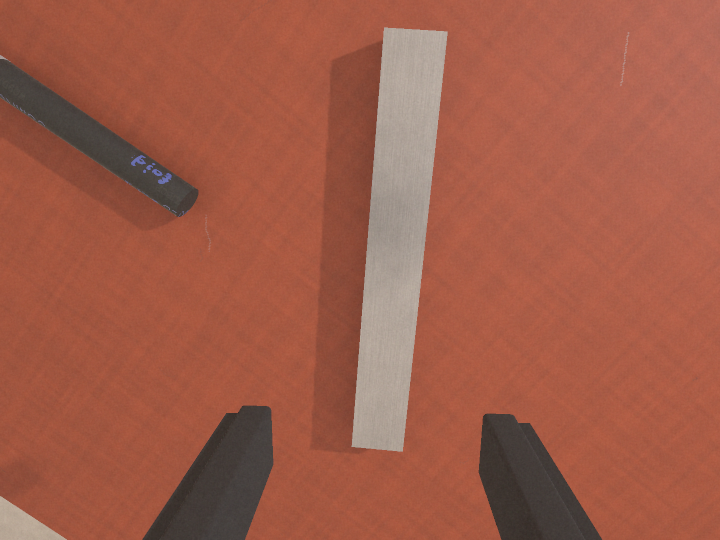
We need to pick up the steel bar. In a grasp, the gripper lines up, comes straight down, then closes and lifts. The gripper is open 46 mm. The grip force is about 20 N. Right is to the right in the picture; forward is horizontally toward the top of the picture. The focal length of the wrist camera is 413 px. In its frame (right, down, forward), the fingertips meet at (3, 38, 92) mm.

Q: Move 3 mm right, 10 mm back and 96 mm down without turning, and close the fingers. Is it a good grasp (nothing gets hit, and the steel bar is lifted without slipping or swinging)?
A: No.

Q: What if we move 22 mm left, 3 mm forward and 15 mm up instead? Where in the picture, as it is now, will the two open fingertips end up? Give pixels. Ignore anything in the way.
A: (135, 465) and (379, 475)

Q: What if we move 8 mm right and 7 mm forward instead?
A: (305, 409) and (518, 416)

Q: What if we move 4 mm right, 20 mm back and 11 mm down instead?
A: (303, 481) and (483, 488)
